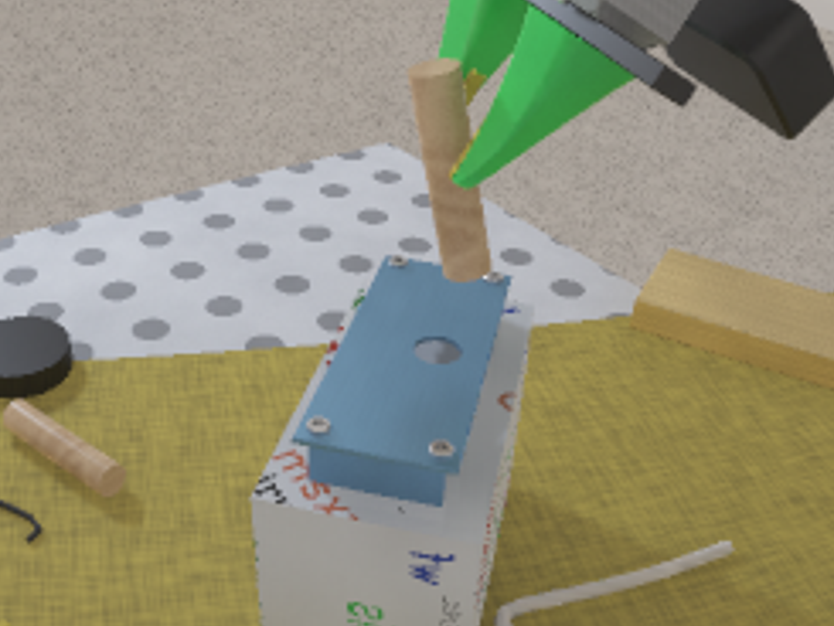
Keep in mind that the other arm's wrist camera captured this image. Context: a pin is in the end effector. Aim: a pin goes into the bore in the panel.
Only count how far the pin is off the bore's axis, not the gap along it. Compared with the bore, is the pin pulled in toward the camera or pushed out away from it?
Pushed out

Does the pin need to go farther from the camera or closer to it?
Closer to the camera, by 3.3 mm.

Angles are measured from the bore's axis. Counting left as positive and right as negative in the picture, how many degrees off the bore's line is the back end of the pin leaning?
13°

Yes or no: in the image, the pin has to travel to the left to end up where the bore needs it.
Yes

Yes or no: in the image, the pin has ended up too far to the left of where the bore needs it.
No
